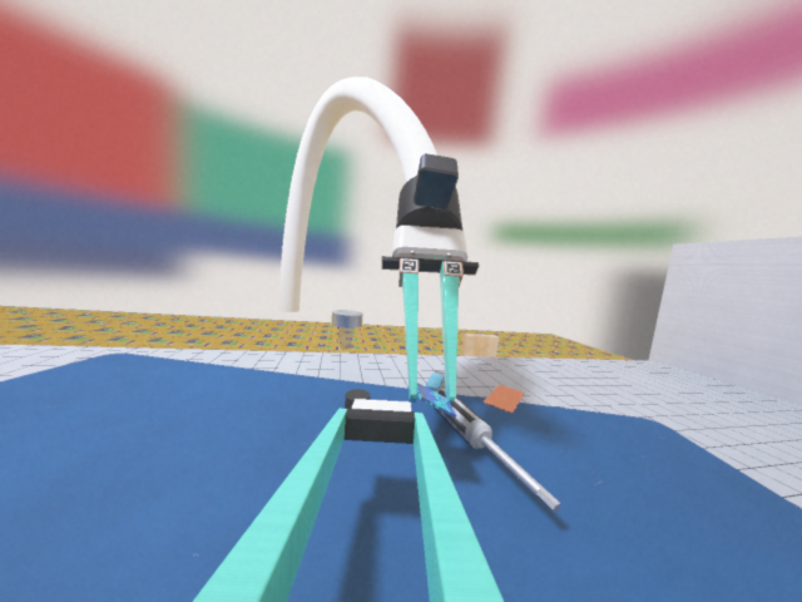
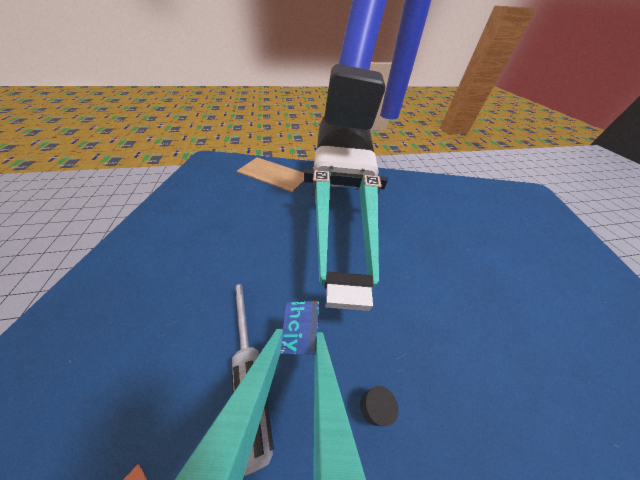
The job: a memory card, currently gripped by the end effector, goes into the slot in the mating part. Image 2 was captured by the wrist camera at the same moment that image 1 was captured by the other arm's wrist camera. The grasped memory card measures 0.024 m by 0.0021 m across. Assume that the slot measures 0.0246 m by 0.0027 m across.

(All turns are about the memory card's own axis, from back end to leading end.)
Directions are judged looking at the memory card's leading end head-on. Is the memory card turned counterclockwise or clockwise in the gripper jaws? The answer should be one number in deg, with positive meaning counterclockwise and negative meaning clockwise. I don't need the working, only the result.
-24
